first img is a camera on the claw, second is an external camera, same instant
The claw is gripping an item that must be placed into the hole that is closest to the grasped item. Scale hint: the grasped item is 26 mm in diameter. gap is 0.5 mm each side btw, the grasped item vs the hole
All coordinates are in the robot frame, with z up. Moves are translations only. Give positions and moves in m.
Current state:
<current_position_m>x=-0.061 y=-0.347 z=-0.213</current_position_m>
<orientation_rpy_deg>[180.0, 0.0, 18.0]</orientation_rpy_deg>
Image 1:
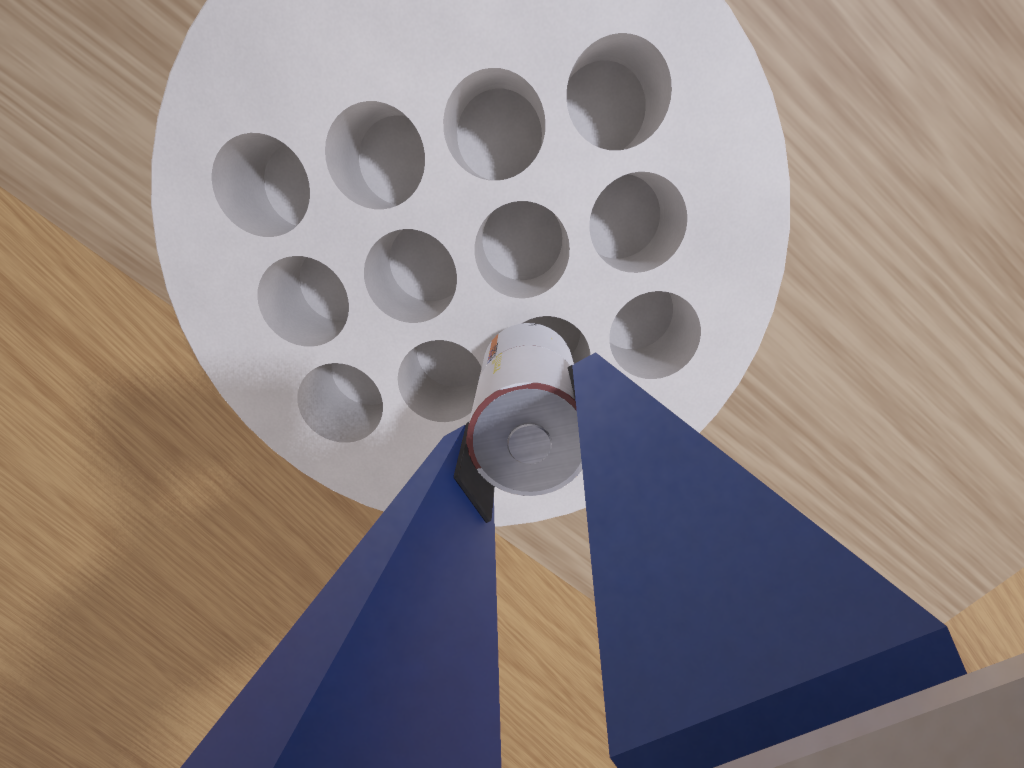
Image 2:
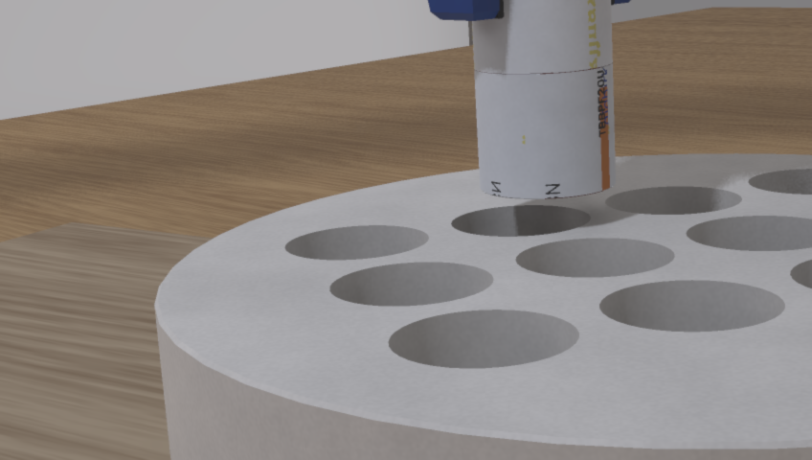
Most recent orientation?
[180.0, 0.0, 18.0]
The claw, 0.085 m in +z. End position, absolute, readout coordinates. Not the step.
x=-0.061 y=-0.347 z=-0.128
